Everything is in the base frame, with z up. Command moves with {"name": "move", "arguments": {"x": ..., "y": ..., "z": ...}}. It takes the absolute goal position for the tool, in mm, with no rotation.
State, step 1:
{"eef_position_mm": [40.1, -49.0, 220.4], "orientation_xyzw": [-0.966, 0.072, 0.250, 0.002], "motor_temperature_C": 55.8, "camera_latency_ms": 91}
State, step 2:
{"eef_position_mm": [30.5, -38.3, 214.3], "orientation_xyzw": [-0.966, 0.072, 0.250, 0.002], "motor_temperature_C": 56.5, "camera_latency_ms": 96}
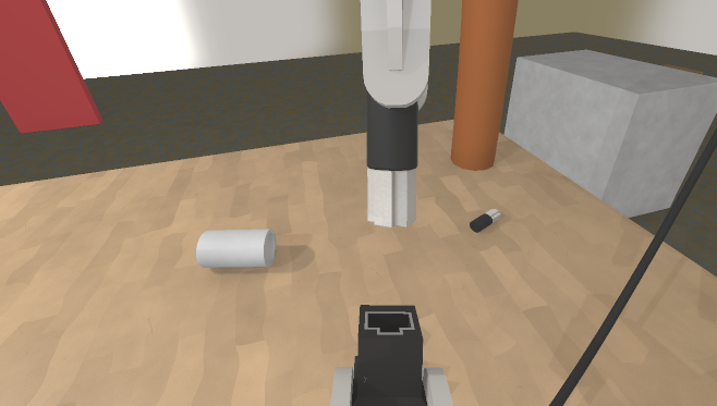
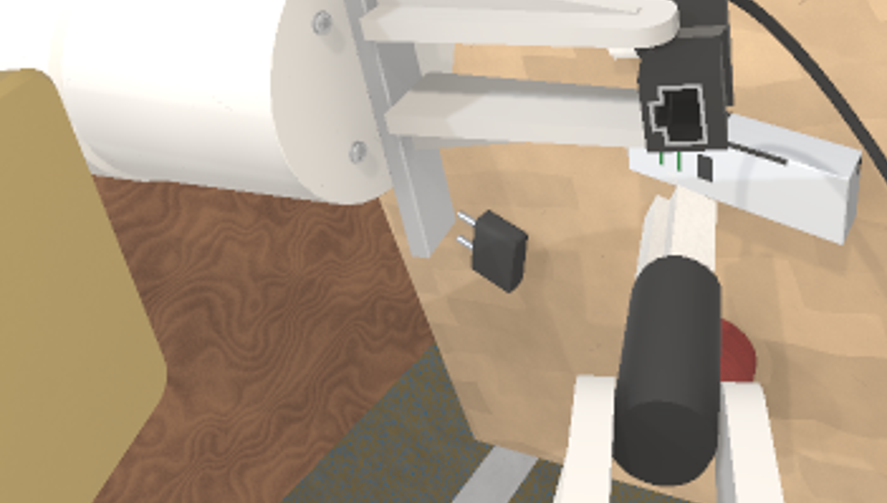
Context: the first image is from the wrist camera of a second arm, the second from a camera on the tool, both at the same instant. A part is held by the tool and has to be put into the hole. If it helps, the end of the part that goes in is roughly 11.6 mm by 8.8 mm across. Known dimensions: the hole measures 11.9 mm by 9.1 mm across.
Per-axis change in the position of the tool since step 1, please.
[-9.6, 10.7, -6.1]

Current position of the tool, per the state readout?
[30.5, -38.3, 214.3]

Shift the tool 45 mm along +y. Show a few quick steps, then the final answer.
Now at [30.5, -38.3, 214.3]
Move by [0.0, 45.0, 0.0]
x: 30.5 + 0.0 = 30.5
y: -38.3 + 45.0 = 6.7
z: 214.3 + 0.0 = 214.3
So: {"name": "move", "arguments": {"x": 30.5, "y": 6.7, "z": 214.3}}
